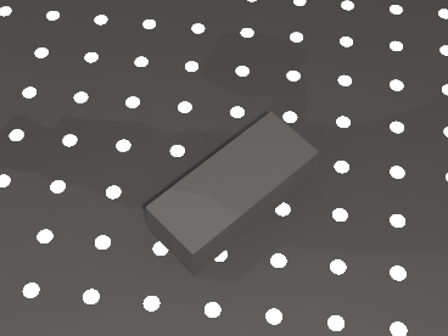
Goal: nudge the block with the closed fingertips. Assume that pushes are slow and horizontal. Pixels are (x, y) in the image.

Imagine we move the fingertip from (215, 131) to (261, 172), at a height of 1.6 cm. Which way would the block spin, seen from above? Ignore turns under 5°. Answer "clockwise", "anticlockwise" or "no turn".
clockwise
